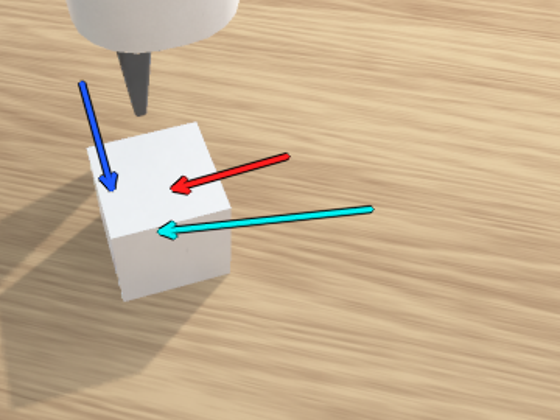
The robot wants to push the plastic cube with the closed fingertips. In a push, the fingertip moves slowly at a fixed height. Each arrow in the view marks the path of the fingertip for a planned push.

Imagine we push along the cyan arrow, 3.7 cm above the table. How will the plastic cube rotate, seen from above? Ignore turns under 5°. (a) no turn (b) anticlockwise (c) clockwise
c

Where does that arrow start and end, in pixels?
From (370, 209) to (161, 231)
